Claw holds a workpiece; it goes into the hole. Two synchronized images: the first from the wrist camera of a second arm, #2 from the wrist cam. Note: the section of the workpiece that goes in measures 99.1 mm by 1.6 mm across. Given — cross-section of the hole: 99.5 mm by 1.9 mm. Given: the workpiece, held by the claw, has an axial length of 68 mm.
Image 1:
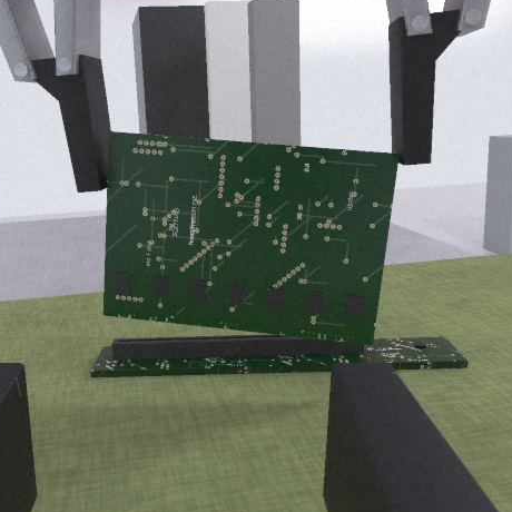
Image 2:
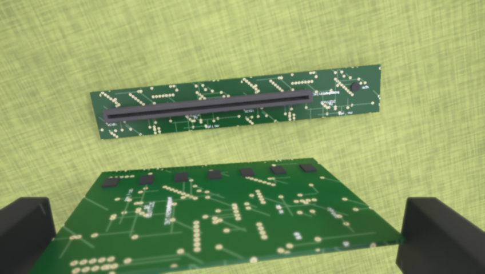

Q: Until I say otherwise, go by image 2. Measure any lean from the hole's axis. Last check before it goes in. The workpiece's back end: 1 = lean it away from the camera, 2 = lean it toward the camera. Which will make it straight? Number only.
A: 1
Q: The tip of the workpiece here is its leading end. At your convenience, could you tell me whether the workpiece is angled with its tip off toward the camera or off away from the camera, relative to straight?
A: Away
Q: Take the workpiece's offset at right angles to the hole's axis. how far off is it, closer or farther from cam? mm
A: farther, 24.8 mm
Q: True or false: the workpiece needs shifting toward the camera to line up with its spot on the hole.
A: True
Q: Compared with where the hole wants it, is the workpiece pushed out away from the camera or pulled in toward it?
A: Pushed out
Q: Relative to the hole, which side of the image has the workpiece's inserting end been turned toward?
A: Left
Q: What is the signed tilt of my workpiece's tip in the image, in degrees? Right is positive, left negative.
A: -6°
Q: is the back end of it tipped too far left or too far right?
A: right
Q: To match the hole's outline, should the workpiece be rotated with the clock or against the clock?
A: against
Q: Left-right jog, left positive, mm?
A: 6.9 mm
